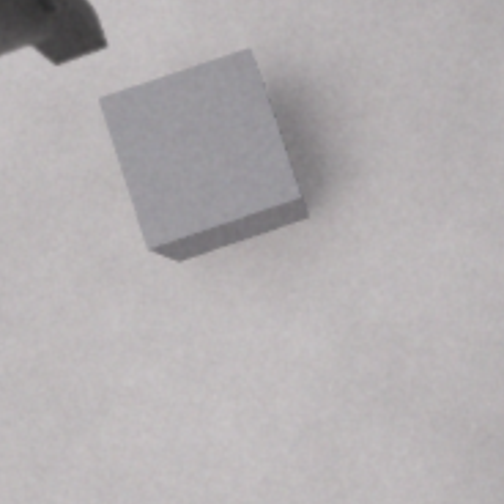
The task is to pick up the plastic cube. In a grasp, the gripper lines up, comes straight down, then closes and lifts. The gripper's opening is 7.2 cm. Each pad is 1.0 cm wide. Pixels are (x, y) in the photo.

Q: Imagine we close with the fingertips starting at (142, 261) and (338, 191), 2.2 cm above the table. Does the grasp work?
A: Yes
